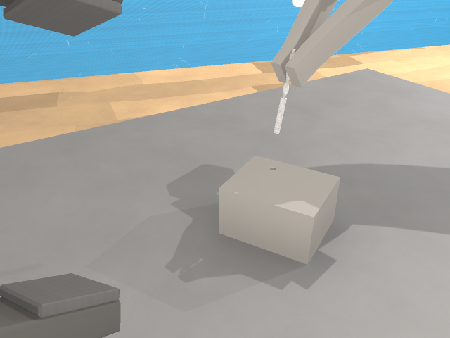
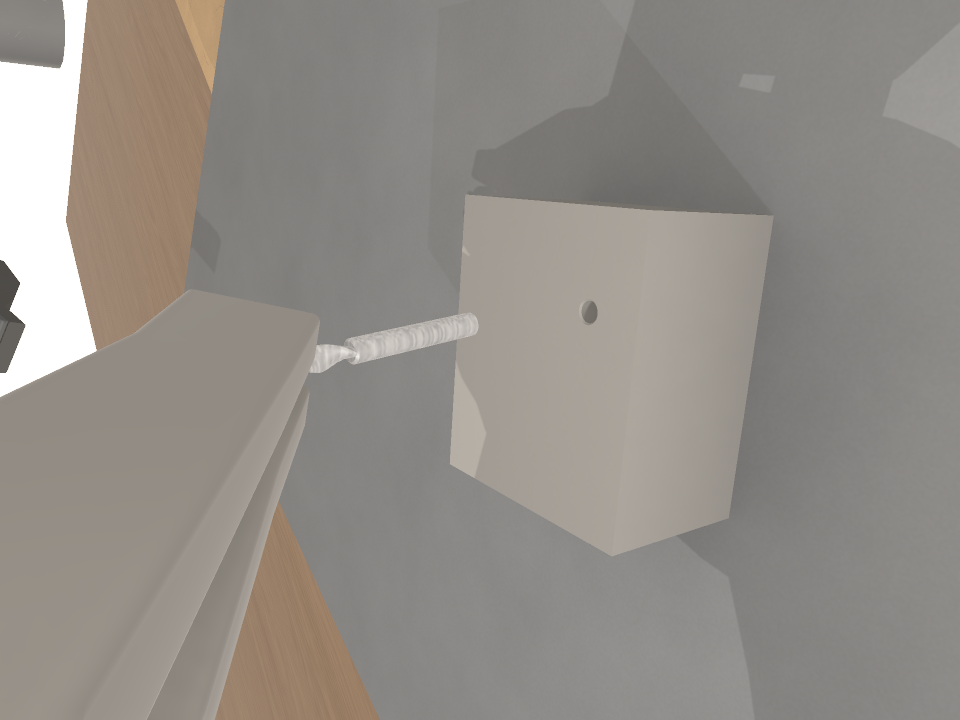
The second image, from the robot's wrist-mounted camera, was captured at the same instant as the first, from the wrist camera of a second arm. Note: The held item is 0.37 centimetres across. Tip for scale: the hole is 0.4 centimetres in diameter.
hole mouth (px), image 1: (272,168)
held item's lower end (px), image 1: (276,133)
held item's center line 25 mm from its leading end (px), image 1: (284,94)
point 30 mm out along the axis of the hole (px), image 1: (275,126)
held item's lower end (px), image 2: (471,323)
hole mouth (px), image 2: (588,312)
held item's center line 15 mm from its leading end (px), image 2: (396,340)
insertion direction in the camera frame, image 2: [0.81, -0.09, 0.58]
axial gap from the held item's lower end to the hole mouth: 25 mm
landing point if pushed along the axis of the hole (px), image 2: (589,315)
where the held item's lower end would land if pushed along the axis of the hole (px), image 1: (273,168)
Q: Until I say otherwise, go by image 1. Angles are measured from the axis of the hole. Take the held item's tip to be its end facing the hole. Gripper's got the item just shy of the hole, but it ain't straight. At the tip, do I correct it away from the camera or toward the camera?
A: Away
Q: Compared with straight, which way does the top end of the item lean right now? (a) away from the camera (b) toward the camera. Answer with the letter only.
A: a
